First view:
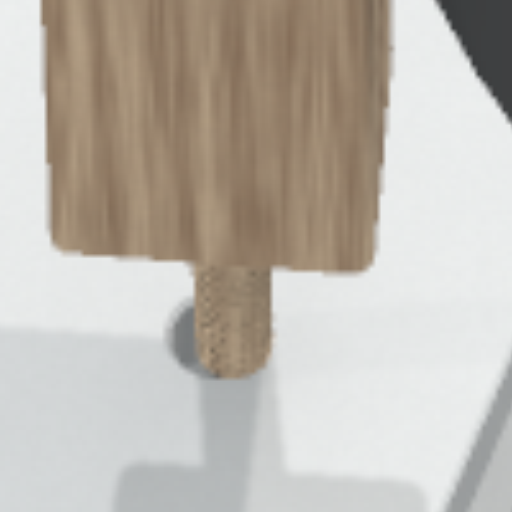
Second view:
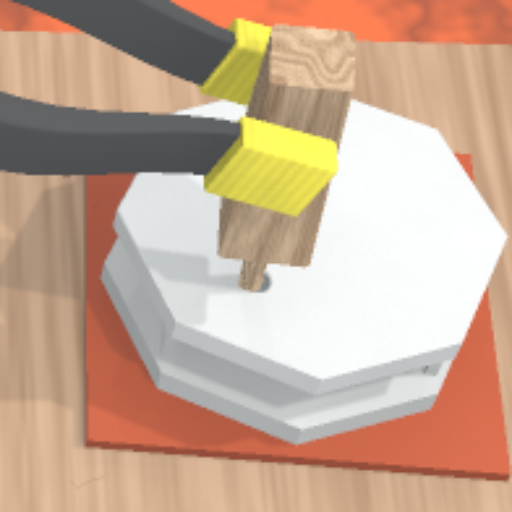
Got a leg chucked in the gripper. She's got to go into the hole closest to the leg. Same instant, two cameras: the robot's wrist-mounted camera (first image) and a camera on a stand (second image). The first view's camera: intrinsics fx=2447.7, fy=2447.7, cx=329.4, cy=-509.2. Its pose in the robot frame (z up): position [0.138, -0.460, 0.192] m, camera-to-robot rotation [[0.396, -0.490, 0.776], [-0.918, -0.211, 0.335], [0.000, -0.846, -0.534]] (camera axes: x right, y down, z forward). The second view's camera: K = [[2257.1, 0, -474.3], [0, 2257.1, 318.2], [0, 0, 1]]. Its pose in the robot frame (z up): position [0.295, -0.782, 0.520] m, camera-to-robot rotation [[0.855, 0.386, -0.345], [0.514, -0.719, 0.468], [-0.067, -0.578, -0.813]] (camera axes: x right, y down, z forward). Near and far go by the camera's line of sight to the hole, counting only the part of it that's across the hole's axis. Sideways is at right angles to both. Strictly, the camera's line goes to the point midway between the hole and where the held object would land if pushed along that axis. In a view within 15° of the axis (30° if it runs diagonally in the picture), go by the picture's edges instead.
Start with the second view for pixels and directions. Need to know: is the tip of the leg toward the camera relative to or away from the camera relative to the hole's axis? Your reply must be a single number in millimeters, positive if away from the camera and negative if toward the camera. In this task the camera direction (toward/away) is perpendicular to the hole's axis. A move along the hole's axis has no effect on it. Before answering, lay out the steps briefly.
The second view: tip at x=249, y=283, hole at x=255, y=280
The first view: tip at x=234, y=348, hole at x=218, y=332
Let g be the gap along the axis, d the offset away from the second view's camera, and s the offset to the right in the second view
s ≈ -1.2 mm
In the second view it looks -1.2 mm out along the axis: 0.62 g + 0.79 d = -1.2
In the first view it looks 1.2 mm across the axis (right is positive): -0.94 d + 0.35 s = 1.2
Solving: g = 0.3 mm, d = -1.7 mm
Answer: -1.7
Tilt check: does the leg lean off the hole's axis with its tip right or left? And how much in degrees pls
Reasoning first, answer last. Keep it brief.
Tip at x=249, y=283
50 mm back along its center line: x=283, y=161
If it were straight, that would be at x=289, y=161
The difference has a component of 5.5 px left
At about 4.31 px/mm, that's 5.5 / 4.31 = 1.3 mm
Its rear end leans asin(1.3 / 50) = 1° that way, so its tip points right
Answer: right, 1°
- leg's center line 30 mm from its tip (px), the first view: x=226, y=76
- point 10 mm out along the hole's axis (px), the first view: x=215, y=244
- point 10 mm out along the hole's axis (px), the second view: x=263, y=257
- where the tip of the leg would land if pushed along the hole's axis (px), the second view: x=249, y=283
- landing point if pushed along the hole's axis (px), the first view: x=234, y=350
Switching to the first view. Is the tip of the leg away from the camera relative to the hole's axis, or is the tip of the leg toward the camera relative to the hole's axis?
toward
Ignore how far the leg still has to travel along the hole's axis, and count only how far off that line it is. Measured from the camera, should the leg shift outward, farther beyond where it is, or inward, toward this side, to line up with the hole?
Outward
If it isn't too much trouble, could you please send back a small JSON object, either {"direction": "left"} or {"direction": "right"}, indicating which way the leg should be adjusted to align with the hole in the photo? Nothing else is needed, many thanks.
{"direction": "left"}
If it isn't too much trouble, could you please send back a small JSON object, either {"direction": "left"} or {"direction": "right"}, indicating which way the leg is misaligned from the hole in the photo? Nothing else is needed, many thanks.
{"direction": "right"}
